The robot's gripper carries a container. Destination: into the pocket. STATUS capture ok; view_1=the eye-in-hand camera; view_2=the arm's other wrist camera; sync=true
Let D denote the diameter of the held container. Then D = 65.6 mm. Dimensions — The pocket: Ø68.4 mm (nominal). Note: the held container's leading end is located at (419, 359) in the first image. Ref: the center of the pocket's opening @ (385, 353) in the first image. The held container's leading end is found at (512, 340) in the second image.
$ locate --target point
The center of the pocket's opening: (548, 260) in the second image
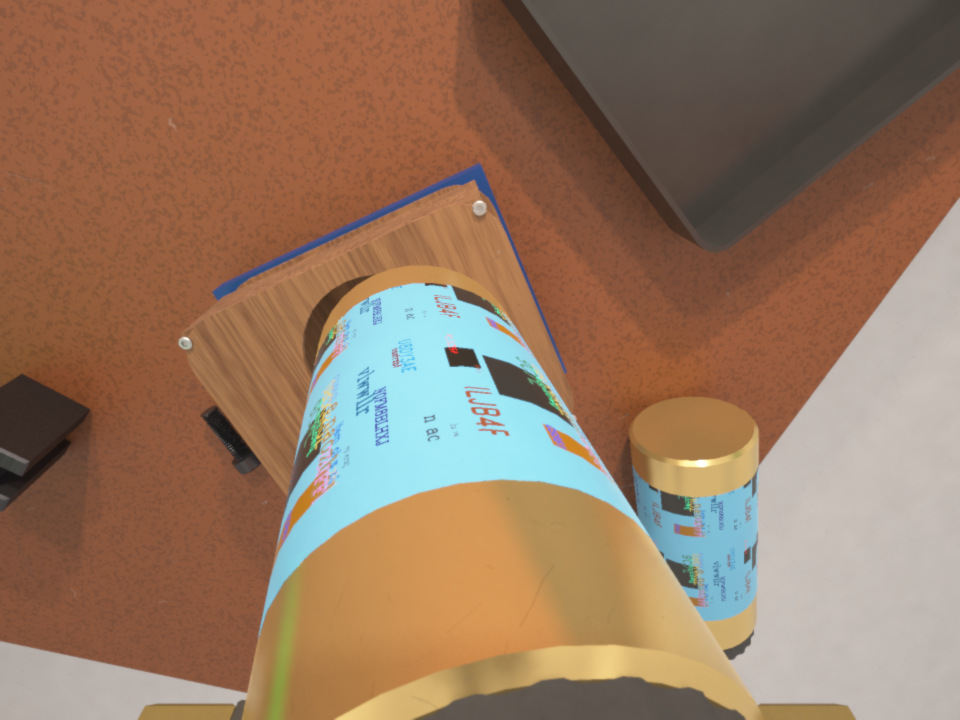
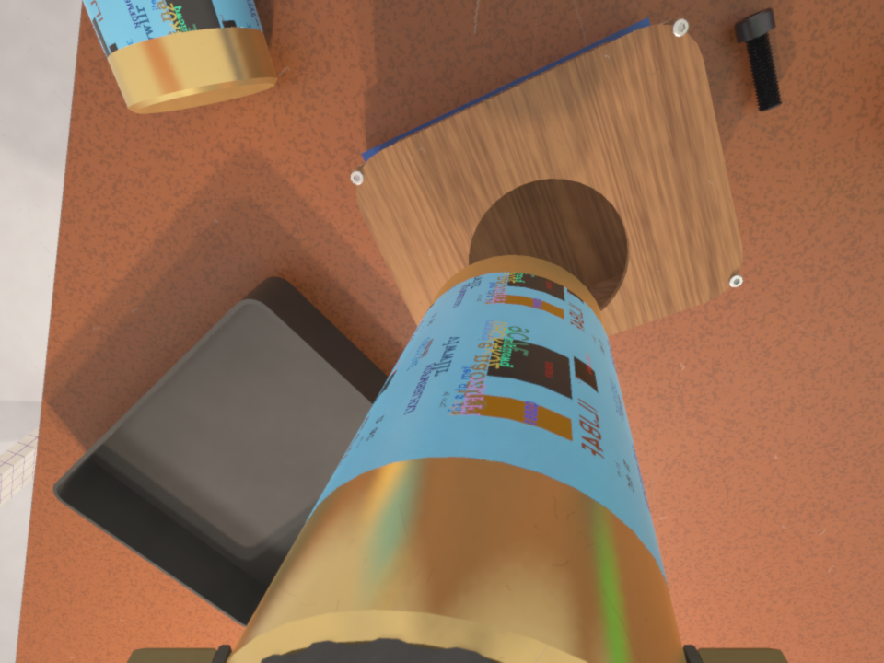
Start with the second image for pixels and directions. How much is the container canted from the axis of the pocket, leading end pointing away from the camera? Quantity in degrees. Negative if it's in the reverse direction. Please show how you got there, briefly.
Leading end at (512, 340)
50 mm back along its center line: (501, 414)
If it were straight, that would be at (523, 416)
The difference has a component of 6.2 px towards the camera
At about 3.02 px/mm, that's 6.2 / 3.02 = 2.1 mm
Its back end leans asin(2.1 / 50) = 2° that way, so its leading end points away from the camera
Answer: 2
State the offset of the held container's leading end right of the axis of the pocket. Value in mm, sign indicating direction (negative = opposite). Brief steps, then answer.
Leading end at (512, 340), pocket at (548, 260)
Gap along the axis ≈ 44.2 mm
Pushed straight in, it lands at (506, 297)
Its miss has a component of 49.5 px left
Scale that way ≈ 2.32 px/mm
Offset = 49.5 / 2.32 = 21.3 mm
Answer: -21.3
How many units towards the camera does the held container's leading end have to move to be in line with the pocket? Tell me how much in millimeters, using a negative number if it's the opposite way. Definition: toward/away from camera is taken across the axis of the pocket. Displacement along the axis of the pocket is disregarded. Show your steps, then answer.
The second image: leading end at (512, 340), pocket at (548, 260)
The first image: leading end at (419, 359), pocket at (385, 353)
Let g be the gap along the axis, d the offset away from the second image's camera, and s the offset to the right in the second image
s ≈ -21.3 mm
In the second image it looks 21.4 mm out along the axis: 0.31 g + 0.94 d + 0.14 s = 21.4
In the first image it looks -0.9 mm out along the axis: 0.42 g - 0.75 d + 0.51 s = -0.9
Solving: g = 44.1 mm, d = 11.4 mm
Answer: 11.4
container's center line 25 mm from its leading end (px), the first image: (426, 393)
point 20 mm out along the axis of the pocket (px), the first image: (380, 374)
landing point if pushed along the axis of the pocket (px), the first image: (424, 314)
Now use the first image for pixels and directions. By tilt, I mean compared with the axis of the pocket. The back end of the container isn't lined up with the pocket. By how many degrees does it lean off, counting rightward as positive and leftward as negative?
+7°
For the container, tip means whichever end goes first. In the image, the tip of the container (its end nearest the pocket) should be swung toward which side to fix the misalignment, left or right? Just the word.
right
